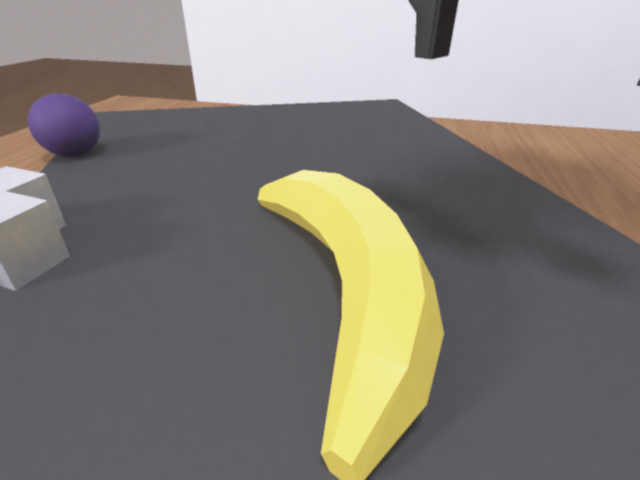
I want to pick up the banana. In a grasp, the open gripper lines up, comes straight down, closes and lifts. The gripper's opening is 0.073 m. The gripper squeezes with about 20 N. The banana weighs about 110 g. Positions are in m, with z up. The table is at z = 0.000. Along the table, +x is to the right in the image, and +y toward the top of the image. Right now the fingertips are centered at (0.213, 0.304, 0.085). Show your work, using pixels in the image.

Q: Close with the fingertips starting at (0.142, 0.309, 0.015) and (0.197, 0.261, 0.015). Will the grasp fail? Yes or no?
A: Open fingertips: (338, 217) and (480, 280)
Their height above the table: 0.015 m
Way in: a finger hits the banana at (329, 193).
Answer: Yes
